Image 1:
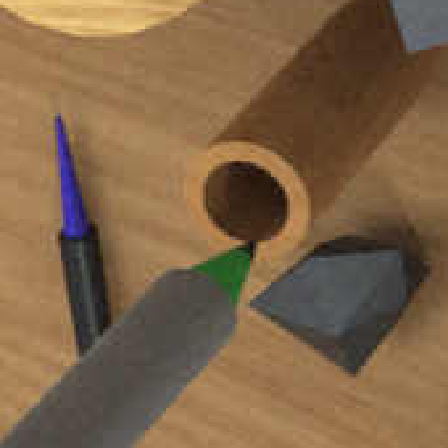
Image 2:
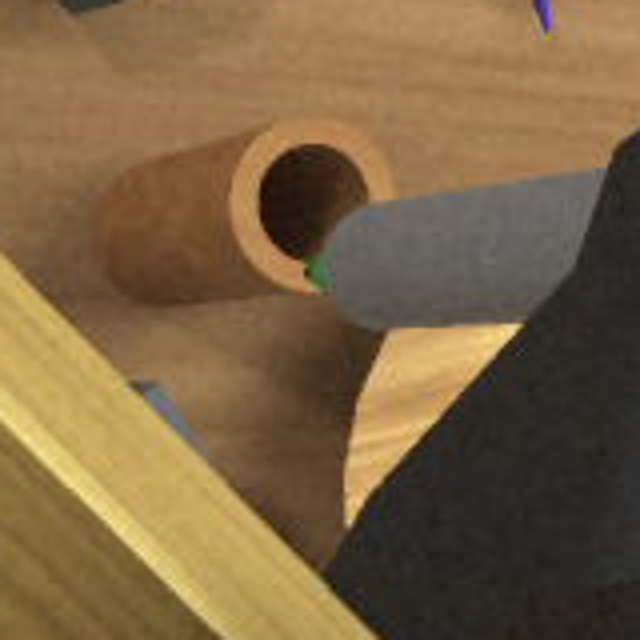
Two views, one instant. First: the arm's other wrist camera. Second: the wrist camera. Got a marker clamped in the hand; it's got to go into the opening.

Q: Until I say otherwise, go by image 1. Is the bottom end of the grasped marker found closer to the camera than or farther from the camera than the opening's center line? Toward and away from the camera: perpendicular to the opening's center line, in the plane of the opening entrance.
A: closer
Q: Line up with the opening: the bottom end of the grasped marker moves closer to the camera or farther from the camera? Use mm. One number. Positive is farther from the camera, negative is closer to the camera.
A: 15
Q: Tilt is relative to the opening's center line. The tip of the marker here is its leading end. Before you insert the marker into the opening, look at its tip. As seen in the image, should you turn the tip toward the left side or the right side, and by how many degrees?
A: The left side, 2 degrees
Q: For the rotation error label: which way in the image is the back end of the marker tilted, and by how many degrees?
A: Left, 2°
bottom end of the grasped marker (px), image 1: [253, 244]
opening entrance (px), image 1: [244, 202]
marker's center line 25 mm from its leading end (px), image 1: [180, 322]
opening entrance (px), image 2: [314, 203]
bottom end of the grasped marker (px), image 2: [308, 273]
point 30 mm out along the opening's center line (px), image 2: [404, 185]
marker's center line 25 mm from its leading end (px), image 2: [395, 264]
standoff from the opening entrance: 25 mm
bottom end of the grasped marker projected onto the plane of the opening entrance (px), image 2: [239, 281]
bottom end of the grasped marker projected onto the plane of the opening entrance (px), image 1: [315, 172]
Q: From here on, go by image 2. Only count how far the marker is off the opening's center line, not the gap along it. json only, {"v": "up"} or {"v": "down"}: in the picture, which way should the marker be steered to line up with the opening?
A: {"v": "up"}
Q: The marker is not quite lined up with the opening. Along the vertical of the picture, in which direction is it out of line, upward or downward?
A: Downward
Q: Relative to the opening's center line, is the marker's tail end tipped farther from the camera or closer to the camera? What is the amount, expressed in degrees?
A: 1 degree farther
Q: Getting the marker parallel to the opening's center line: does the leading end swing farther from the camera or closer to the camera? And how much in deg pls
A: 1 degree farther
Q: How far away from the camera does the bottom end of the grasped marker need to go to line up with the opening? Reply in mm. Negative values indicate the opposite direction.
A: 13
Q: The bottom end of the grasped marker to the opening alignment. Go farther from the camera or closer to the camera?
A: farther
